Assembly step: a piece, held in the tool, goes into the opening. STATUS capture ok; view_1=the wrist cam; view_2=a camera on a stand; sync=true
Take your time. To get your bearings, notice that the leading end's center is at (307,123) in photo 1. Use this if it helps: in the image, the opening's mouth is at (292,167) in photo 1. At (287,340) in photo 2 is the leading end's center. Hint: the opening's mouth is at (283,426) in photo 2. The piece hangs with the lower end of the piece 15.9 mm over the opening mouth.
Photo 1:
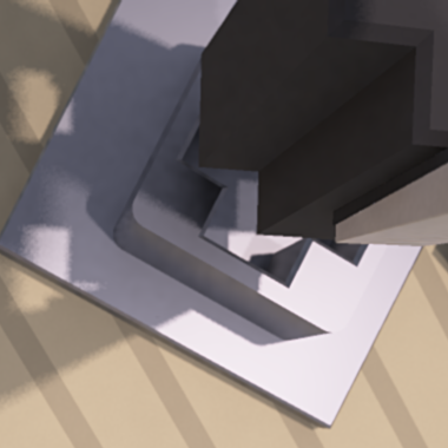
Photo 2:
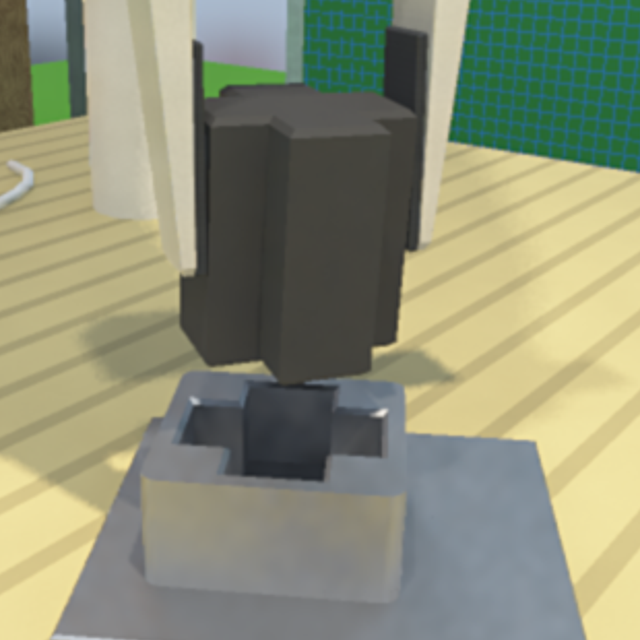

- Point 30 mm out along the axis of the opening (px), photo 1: (374,105)
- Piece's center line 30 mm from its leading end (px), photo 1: (416,34)
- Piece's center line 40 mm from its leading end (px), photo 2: (297,133)
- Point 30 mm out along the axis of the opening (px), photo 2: (286,278)
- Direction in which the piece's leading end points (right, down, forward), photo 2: [-0.04, 0.92, 0.39]
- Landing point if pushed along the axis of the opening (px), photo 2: (285,415)
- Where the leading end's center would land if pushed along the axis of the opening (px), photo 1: (271,154)
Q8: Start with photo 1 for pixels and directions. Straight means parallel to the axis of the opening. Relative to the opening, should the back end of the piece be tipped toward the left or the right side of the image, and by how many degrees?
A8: Toward the left side, 2 degrees
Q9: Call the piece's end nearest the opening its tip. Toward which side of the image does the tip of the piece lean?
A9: Left
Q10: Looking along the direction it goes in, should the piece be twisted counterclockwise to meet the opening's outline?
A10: No.
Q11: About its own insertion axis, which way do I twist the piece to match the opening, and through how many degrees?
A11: Clockwise, through 26 degrees.
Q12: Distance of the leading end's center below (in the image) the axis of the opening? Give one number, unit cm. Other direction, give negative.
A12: -0.21
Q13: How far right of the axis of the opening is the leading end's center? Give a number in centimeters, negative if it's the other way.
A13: -0.42
